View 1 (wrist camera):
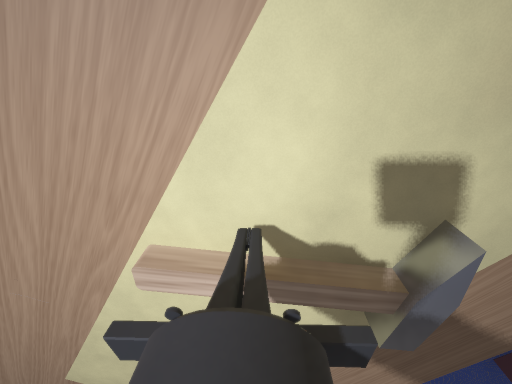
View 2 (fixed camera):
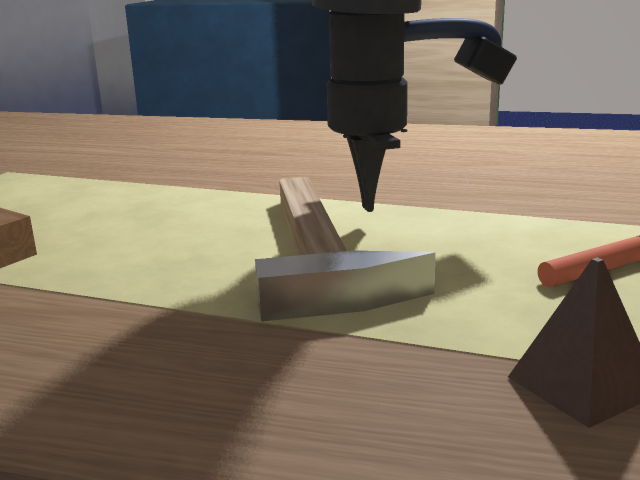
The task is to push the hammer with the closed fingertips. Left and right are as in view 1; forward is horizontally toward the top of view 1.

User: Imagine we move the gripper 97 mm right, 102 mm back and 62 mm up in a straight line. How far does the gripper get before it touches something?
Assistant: All the way
